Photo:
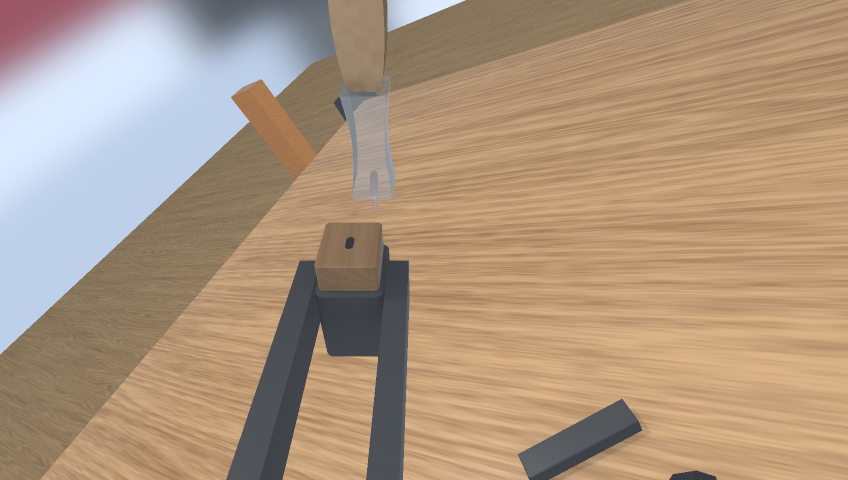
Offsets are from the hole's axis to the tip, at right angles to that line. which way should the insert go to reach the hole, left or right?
left
